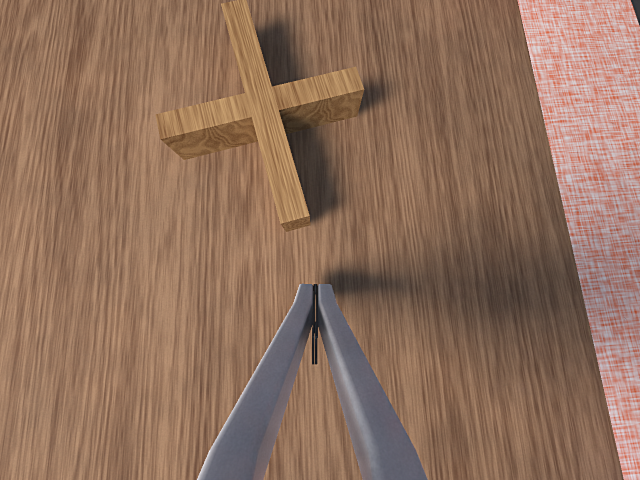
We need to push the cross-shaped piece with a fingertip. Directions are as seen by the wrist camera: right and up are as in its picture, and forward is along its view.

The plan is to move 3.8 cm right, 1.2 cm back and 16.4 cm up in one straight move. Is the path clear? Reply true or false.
true
